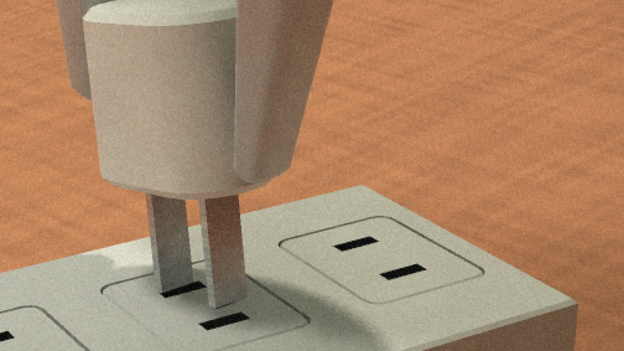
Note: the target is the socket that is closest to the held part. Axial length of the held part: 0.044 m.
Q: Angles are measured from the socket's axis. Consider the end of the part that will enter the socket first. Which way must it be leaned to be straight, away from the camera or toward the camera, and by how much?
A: Away from the camera, 8.1°
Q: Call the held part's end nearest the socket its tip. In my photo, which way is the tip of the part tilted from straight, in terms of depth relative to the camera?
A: Toward the camera
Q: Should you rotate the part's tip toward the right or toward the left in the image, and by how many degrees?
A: Toward the left, 4.7°
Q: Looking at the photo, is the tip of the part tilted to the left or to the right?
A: To the right.
